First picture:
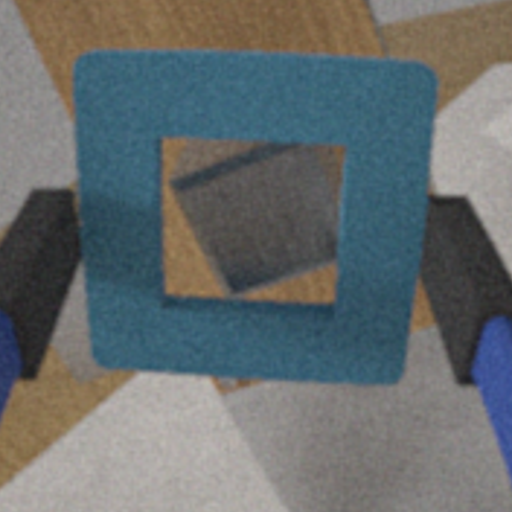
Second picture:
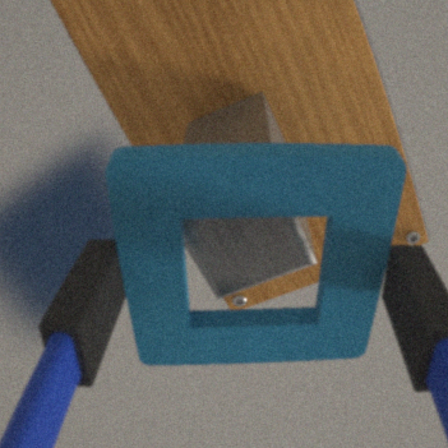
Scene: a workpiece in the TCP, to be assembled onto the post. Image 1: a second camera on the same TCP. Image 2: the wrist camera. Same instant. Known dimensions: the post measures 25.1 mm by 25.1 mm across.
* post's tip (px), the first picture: [263, 224]
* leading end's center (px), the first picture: [250, 219]
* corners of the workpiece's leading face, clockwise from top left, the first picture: [83, 48], [433, 61], [398, 369], [100, 351]
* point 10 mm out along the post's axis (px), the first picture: [261, 250]
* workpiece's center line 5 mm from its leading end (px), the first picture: [248, 230]
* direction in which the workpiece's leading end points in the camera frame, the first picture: [0.05, -0.35, 0.94]
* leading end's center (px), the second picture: [254, 259]
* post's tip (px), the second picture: [244, 245]
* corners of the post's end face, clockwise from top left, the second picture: [178, 225], [271, 187], [307, 265], [221, 296]
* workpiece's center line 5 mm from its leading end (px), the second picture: [255, 274]
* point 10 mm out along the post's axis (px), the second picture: [245, 273]
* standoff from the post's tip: 2 mm
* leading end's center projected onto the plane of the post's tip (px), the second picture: [253, 253]
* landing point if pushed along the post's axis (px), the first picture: [251, 213]
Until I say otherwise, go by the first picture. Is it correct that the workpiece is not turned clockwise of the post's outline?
No
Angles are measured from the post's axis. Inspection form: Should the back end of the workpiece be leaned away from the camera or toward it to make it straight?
The back end should be leaned 3° away from the camera.
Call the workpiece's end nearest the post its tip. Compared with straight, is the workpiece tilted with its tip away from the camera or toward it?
It's tilted with its tip away from the camera.
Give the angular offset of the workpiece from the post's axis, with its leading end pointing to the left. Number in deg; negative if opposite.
-2
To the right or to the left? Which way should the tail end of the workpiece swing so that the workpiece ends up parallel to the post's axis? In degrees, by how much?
right, 2°
